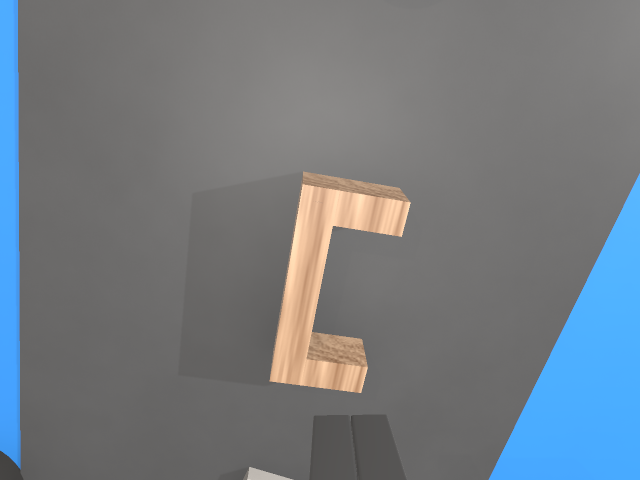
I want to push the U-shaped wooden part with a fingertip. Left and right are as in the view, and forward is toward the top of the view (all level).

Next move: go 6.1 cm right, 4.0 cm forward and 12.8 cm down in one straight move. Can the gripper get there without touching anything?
Yes
